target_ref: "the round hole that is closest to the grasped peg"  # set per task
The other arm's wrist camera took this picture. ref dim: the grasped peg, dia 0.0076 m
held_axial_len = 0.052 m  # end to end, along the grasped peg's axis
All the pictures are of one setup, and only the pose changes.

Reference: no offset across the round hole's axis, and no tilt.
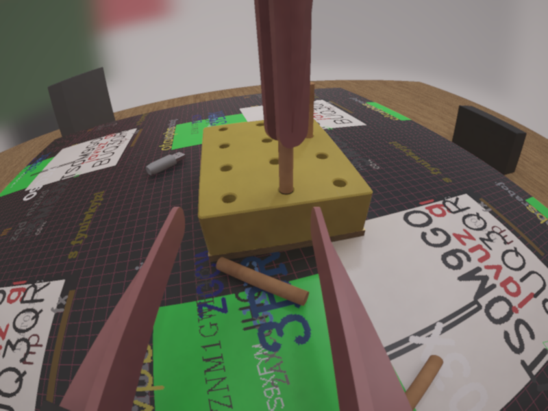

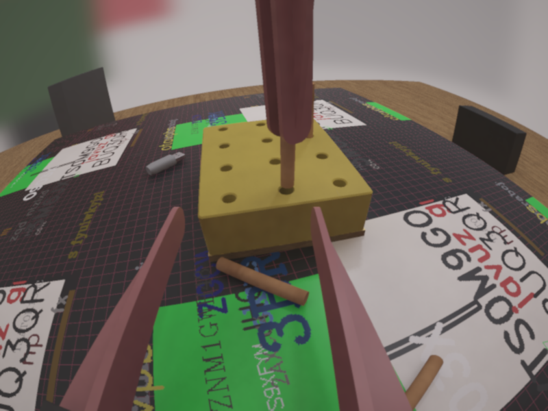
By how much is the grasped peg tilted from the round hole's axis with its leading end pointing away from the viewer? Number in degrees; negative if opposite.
3

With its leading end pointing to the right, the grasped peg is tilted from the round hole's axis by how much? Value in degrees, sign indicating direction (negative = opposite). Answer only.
-1
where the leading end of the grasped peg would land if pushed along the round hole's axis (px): (287, 187)

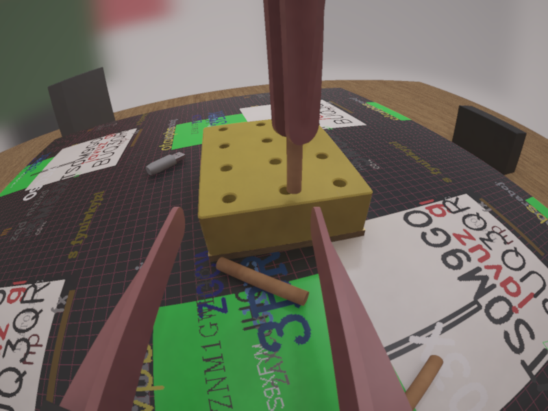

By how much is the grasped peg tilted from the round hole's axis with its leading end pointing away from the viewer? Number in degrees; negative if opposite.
0

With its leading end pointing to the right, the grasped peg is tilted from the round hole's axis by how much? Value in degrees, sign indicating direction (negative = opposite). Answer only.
0
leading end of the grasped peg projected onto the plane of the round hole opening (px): (294, 198)

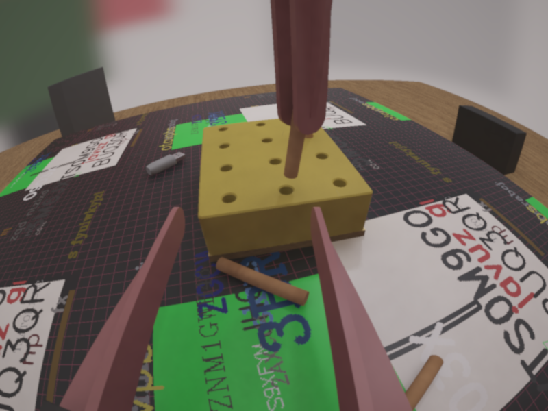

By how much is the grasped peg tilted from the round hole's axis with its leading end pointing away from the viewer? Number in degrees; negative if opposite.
5

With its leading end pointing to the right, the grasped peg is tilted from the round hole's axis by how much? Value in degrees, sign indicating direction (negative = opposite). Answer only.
-7
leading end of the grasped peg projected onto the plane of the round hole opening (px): (290, 187)

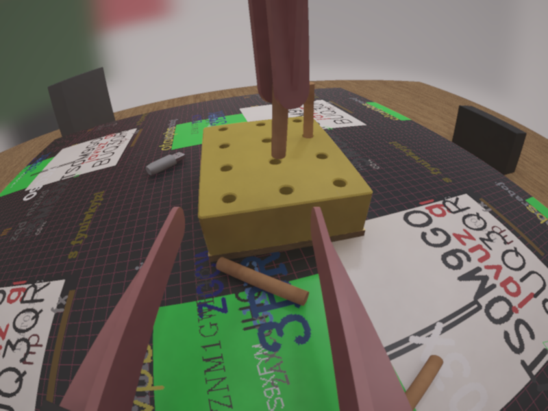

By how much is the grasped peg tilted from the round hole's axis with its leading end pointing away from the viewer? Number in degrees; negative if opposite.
7

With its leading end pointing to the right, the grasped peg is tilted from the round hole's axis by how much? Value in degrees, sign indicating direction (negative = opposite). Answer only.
-3
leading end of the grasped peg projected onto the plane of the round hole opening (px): (279, 187)

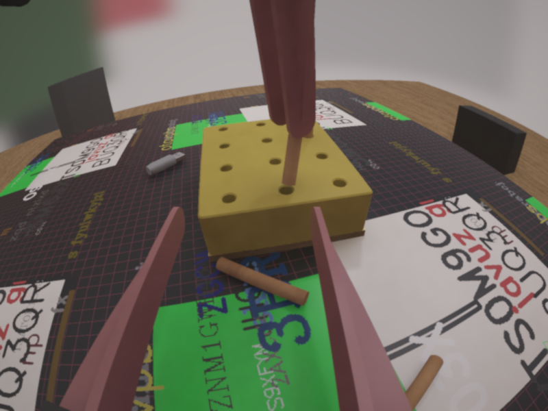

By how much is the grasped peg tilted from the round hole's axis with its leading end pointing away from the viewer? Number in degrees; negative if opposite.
-23

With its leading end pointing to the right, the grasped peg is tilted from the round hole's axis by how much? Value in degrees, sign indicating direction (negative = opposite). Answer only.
-8
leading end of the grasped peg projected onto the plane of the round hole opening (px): (288, 188)

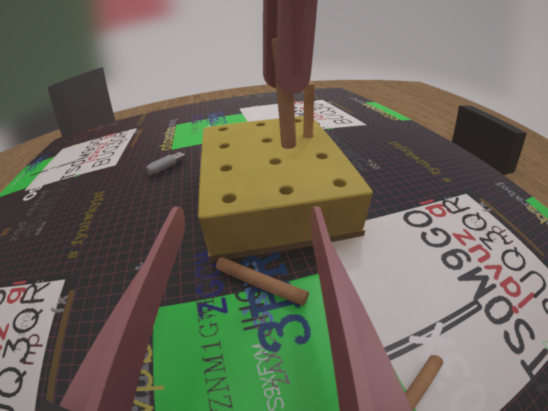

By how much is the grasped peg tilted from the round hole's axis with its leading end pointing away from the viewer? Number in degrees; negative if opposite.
3

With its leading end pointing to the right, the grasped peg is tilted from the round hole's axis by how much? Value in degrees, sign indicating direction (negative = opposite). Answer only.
3
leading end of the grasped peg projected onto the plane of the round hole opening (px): (288, 188)
